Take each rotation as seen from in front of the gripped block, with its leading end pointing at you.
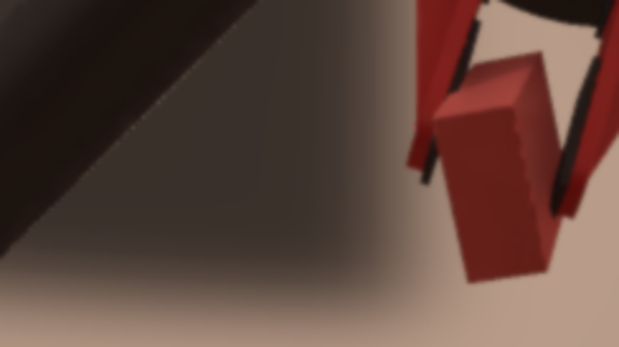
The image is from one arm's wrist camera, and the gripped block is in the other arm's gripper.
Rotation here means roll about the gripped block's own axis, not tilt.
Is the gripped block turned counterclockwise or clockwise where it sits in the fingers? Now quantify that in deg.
29° counterclockwise
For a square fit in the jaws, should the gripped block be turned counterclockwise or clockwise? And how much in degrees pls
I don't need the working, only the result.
29° clockwise
